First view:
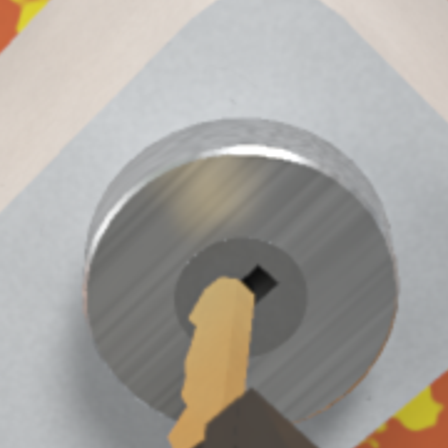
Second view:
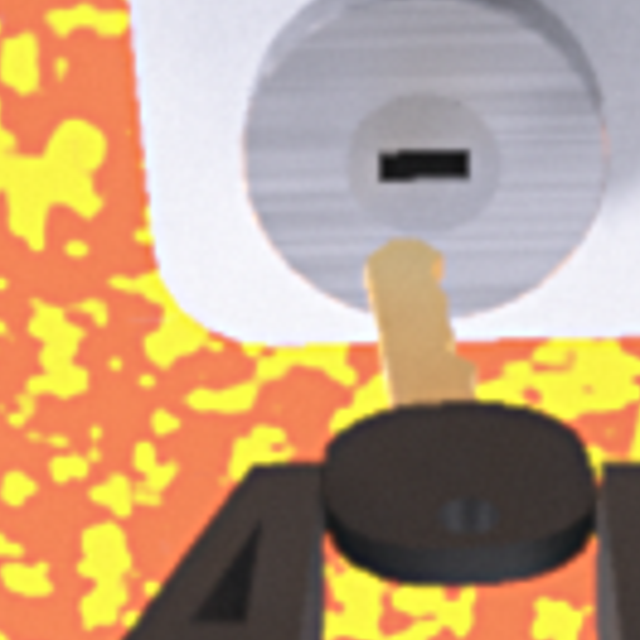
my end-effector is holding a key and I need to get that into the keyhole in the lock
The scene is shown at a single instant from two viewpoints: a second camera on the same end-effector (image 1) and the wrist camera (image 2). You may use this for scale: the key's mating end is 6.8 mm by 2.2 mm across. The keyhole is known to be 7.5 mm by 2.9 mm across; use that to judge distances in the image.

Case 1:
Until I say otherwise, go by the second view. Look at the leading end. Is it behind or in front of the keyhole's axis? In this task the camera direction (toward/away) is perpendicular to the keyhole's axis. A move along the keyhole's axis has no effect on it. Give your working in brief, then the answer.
The second view: leading end at [404, 250], keyhole at [423, 165]
The first view: leading end at [221, 291], keyhole at [240, 299]
Let g be the gap along the axis, d the offset away from the second view's camera, and s the offset to the right in the second view
s ≈ -1.2 mm
In the second view it looks 6.9 mm out along the axis: 0.42 g + 0.91 d + 0.01 s = 6.9
In the first view it looks -0.8 mm out along the axis: 0.46 g - 0.71 d + 0.54 s = -0.8
Solving: g = 6.7 mm, d = 4.5 mm
Answer: Behind

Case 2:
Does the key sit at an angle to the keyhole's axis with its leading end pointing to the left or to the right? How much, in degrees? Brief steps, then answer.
Leading end at [404, 250]
30 mm back along its center line: [448, 447]
If it were straight, that would be at [395, 448]
The difference has a component of 53.3 px to the right
At about 14.6 px/mm, that's 53.3 / 14.6 = 3.7 mm
Its tail end leans asin(3.7 / 30) = 7° that way, so its leading end points to the left
Answer: 7° left
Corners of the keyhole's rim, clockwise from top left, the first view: [202, 314], [258, 263], [279, 283], [223, 333]
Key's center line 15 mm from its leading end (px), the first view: [208, 384]
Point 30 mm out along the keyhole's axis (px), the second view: [417, 343]
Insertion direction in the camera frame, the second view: [0.00, -0.60, 0.80]
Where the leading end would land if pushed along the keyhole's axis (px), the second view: [406, 214]
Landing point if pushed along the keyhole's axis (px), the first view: [219, 258]

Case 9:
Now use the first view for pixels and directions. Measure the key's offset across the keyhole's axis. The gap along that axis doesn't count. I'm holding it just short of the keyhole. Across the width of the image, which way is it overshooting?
To the left.

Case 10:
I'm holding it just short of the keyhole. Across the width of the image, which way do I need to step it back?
To the right.
